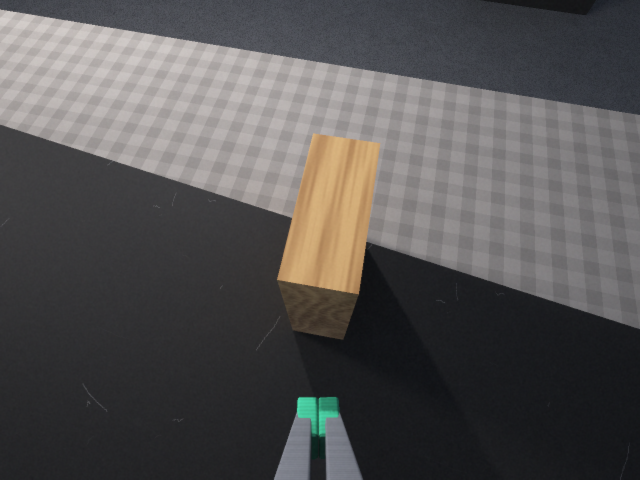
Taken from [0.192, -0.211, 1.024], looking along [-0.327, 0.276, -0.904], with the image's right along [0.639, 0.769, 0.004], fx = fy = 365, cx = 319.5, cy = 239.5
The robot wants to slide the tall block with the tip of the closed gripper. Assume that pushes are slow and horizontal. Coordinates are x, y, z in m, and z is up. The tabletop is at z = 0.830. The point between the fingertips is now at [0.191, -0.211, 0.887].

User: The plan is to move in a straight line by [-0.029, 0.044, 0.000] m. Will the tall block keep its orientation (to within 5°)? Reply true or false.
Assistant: false

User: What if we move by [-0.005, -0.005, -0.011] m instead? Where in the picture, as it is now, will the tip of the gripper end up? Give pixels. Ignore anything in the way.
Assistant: [299, 406]

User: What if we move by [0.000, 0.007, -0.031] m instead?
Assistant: [331, 396]
